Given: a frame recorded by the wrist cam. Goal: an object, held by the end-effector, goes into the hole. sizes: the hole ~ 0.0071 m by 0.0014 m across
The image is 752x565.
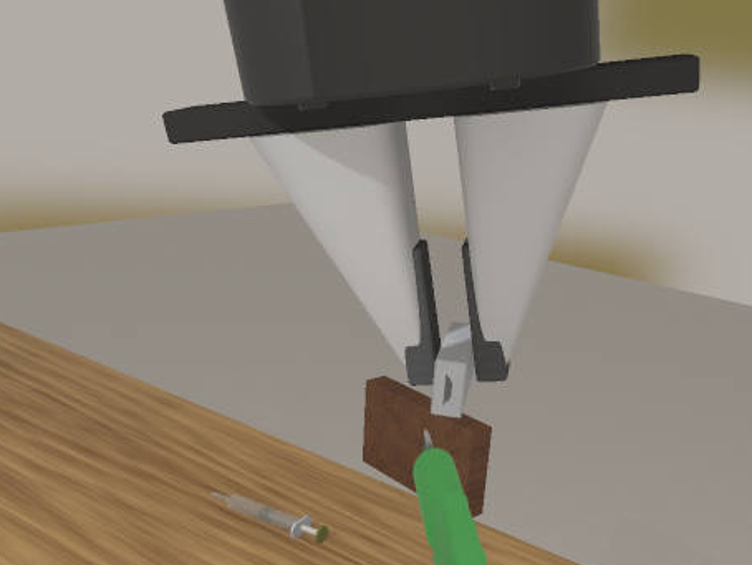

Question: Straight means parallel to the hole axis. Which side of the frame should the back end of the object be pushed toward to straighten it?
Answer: Left

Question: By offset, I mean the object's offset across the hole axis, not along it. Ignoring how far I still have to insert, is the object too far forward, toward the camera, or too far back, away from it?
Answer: It's too far forward.

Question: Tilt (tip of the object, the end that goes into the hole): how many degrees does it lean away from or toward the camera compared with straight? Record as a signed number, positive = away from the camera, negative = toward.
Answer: 7°
